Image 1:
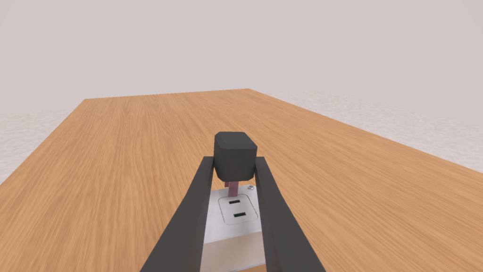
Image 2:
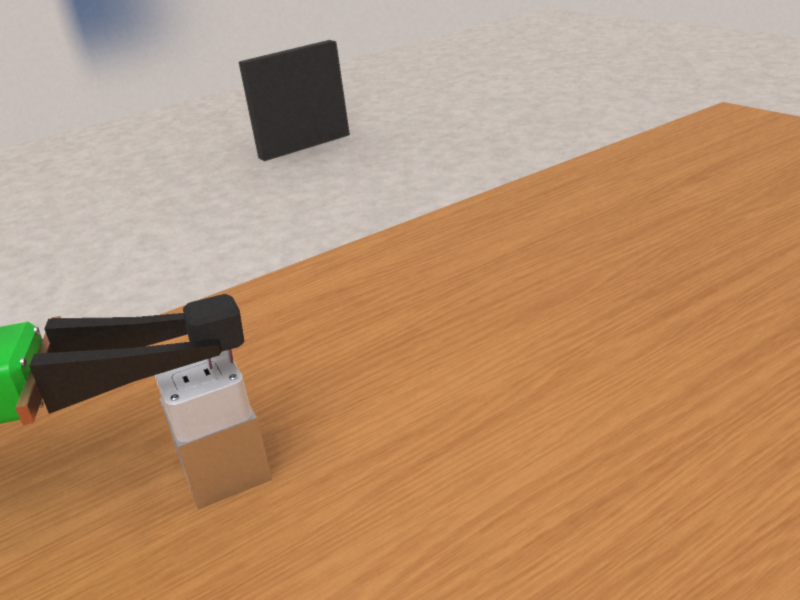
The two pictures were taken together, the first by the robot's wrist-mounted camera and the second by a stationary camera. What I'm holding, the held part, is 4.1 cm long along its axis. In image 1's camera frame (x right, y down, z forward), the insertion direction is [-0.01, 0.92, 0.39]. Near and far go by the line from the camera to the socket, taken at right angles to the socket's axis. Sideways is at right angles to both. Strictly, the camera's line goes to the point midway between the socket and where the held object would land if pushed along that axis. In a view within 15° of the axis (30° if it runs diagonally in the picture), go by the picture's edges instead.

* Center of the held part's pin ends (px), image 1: (230, 191)
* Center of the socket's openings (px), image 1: (237, 208)
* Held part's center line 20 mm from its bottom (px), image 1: (232, 166)
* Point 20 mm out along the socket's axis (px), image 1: (237, 182)
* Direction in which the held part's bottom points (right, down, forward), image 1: [-0.09, 0.95, 0.31]
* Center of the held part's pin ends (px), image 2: (220, 363)
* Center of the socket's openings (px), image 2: (196, 375)
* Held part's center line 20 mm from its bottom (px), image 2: (215, 336)
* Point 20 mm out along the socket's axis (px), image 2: (188, 347)
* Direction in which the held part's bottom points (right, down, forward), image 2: [0.02, 0.84, 0.54]
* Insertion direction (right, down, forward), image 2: [0.11, 0.87, 0.49]
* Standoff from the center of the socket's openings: 2.1 mm
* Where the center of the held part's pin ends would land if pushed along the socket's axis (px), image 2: (221, 366)
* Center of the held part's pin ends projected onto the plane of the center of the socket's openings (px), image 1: (230, 193)
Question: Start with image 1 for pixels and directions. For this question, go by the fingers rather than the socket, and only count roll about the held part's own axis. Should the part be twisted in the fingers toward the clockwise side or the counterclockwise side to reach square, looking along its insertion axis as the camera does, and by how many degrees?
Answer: the clockwise side, 14 degrees
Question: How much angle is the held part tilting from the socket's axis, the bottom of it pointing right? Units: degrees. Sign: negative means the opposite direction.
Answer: -4
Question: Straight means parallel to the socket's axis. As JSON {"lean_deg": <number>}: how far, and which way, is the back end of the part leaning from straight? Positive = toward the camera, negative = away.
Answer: {"lean_deg": -4}
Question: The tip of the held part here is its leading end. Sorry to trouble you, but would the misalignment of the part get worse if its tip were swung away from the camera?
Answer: No
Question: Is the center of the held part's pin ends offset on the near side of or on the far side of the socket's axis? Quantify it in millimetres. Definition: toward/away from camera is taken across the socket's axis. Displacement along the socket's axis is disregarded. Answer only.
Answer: Far side, 14.8 mm
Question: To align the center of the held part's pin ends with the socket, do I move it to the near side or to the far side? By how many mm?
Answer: Near side, 14.8 mm
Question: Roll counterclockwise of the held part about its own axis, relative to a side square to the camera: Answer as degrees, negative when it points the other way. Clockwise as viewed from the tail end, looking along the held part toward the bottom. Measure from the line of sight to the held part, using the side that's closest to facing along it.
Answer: 16
